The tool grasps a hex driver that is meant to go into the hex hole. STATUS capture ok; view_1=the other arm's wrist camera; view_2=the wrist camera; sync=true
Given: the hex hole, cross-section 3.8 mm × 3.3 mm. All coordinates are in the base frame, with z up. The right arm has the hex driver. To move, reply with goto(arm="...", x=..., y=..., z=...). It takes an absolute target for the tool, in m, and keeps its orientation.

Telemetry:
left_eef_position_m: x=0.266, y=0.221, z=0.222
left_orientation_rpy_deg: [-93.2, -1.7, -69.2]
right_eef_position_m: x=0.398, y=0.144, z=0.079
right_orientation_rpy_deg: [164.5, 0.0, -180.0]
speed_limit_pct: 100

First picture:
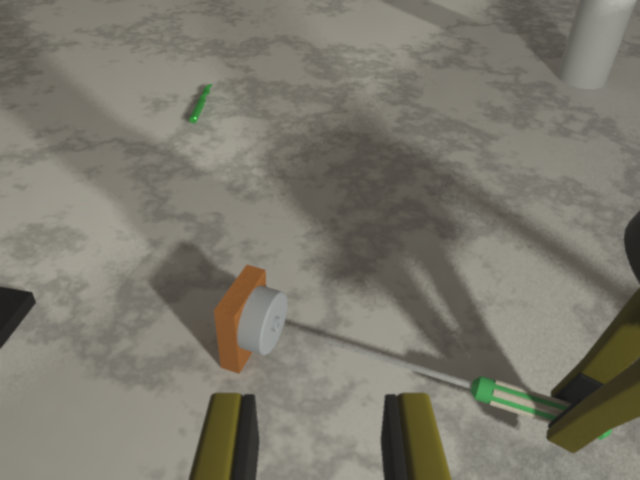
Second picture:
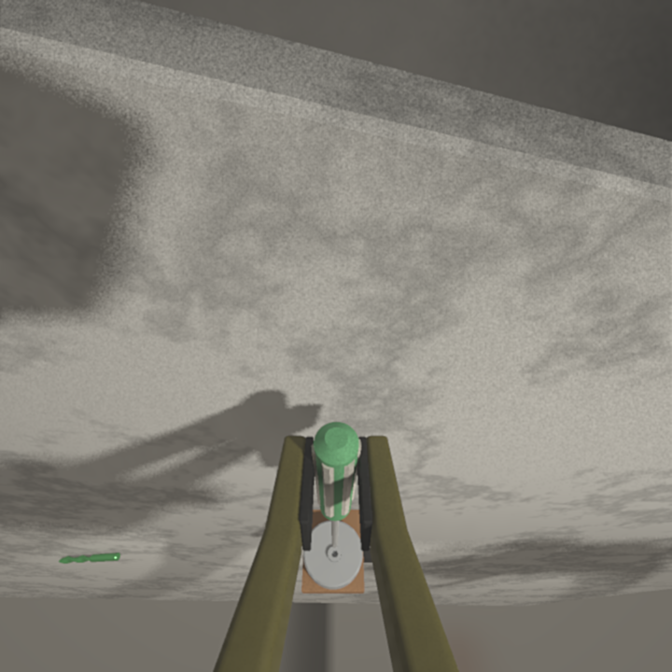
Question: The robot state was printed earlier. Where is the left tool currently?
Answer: x=0.266, y=0.221, z=0.222
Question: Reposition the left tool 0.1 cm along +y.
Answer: goto(arm="left", x=0.266, y=0.222, z=0.222)
